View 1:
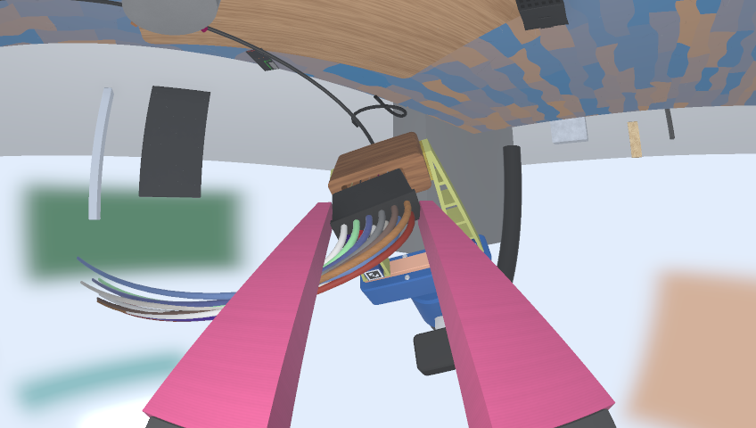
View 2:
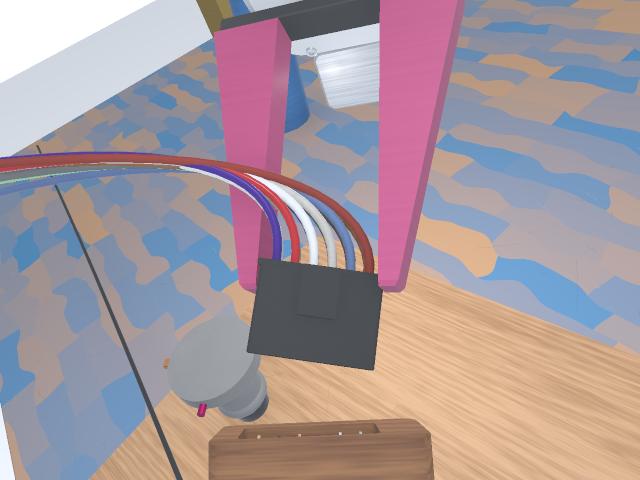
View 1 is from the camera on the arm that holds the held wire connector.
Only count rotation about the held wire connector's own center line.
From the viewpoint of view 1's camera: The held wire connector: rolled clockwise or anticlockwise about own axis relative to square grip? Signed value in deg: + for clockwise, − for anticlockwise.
-19

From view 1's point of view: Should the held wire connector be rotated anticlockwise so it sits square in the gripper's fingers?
No

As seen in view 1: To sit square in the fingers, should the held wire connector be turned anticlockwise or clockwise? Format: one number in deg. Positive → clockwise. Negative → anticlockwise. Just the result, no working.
19

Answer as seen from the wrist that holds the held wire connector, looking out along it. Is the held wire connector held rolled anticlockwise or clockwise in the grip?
Anticlockwise
